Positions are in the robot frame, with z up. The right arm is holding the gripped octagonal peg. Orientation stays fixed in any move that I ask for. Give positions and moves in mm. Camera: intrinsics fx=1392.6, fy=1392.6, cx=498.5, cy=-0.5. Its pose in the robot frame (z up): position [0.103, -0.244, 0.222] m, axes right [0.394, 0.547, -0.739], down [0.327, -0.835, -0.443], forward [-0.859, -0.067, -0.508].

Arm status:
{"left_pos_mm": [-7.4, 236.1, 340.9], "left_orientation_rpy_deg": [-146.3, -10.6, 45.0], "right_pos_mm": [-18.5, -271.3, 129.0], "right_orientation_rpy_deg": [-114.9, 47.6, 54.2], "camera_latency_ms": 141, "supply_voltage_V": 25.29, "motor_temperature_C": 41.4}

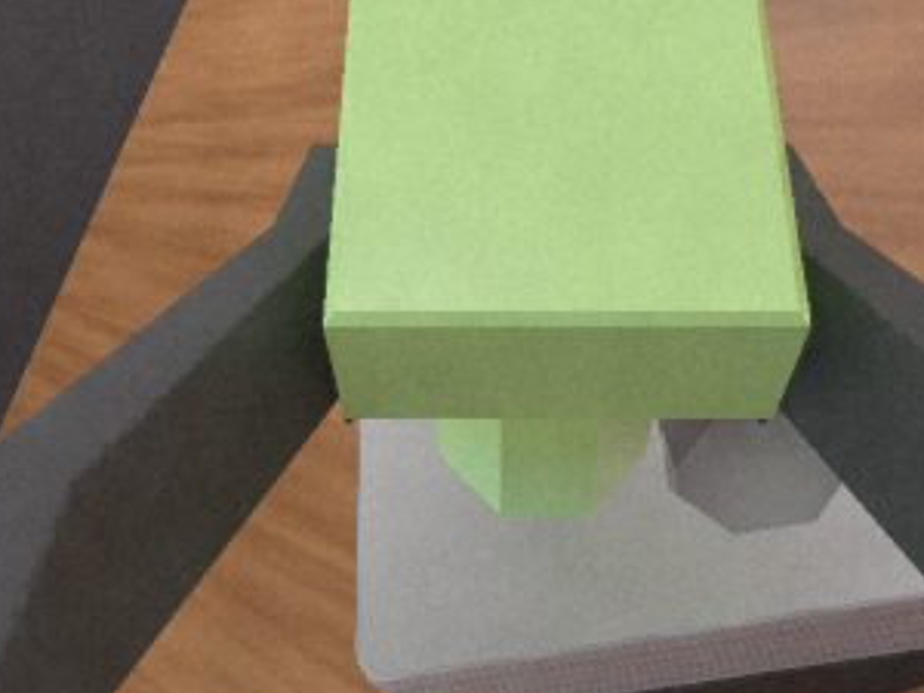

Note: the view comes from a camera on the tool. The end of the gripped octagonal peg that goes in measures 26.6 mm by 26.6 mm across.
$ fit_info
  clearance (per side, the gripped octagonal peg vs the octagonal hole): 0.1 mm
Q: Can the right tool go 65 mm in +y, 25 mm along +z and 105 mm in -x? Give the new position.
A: [-123.5, -206.3, 154.0]

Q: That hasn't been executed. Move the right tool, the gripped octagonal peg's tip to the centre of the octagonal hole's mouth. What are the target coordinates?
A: [-16.0, -261.7, 95.6]
